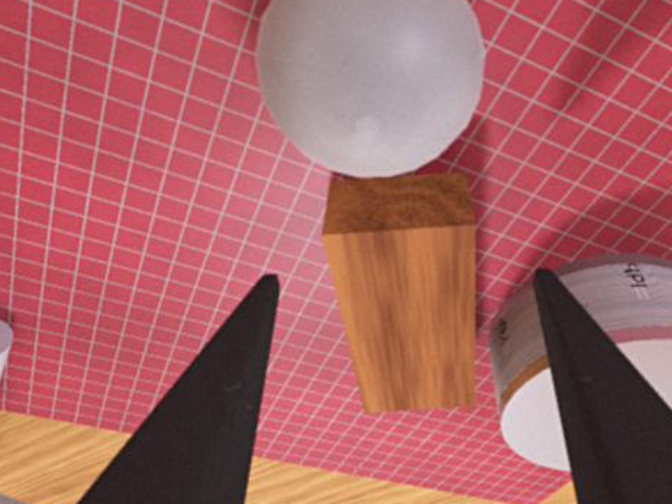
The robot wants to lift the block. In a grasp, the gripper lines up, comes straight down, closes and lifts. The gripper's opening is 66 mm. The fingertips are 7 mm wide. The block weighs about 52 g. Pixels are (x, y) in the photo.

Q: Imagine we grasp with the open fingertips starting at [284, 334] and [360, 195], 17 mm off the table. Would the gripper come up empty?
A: Yes.
